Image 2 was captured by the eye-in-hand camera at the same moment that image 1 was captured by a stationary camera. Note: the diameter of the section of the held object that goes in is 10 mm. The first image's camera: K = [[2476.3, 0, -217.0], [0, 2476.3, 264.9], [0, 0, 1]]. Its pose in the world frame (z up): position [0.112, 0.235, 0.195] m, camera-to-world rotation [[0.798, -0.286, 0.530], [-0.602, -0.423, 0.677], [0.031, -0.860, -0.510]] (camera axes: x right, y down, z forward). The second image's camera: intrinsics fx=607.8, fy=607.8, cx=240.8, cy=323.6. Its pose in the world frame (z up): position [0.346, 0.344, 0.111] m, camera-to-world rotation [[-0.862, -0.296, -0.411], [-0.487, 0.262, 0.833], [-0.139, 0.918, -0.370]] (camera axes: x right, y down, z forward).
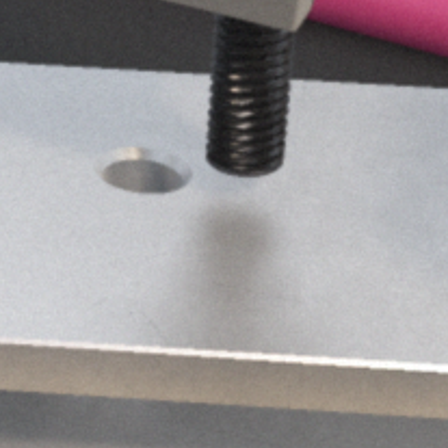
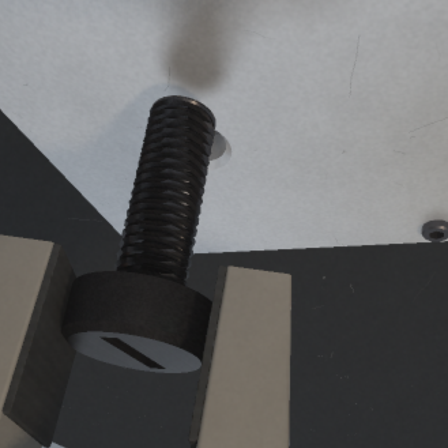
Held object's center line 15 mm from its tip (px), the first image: (253,50)
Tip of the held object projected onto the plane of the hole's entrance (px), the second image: (188,93)
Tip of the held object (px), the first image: (244,160)
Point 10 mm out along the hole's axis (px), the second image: (184,198)
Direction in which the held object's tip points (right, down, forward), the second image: [0.14, -0.94, 0.32]
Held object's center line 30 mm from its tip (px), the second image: (144,308)
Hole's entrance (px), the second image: (195,147)
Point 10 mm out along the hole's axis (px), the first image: (151,99)
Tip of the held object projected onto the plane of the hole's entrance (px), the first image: (239,191)
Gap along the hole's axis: 4.4 mm
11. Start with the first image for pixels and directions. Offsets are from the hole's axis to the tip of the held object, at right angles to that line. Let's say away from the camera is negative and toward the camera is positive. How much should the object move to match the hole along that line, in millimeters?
-2.6 mm
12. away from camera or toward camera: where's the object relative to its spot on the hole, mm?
toward camera, 2.6 mm
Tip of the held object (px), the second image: (183,116)
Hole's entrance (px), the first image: (143,170)
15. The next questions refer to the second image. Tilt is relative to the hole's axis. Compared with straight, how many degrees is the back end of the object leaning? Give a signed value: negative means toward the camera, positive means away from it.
+3°
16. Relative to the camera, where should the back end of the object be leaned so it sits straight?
Toward the camera
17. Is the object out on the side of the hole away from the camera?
No
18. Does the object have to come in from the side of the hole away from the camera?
No
